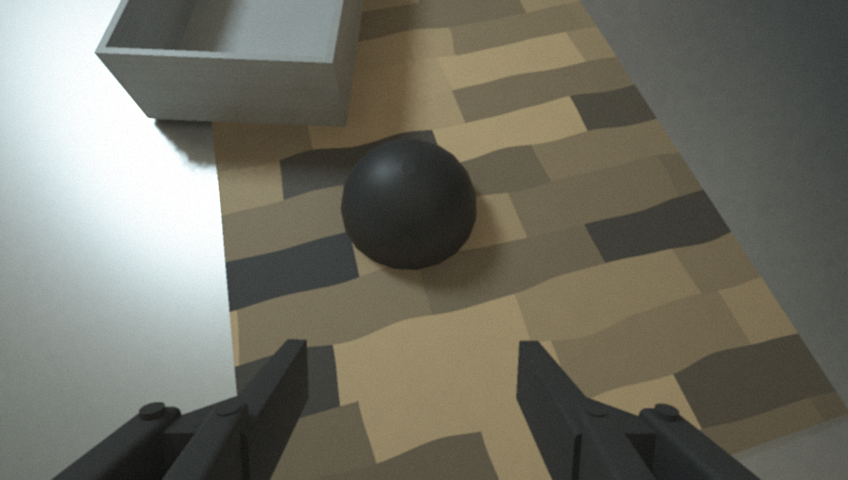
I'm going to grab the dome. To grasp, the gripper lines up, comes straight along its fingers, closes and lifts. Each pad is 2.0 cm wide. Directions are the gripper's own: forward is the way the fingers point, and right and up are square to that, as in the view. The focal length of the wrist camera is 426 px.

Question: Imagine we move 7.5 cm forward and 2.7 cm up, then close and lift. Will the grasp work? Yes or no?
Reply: No

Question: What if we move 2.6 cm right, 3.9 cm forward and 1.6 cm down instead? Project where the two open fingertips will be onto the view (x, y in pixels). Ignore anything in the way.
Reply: (396, 362) and (554, 363)

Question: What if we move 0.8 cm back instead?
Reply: (300, 382) and (524, 383)

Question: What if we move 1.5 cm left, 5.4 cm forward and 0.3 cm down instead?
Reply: (305, 317) and (454, 318)

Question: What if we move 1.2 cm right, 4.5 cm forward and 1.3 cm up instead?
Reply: (364, 289) and (522, 290)

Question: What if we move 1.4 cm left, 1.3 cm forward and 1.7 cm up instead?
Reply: (272, 304) and (468, 306)

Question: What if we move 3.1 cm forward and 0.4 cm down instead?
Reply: (328, 340) and (498, 341)
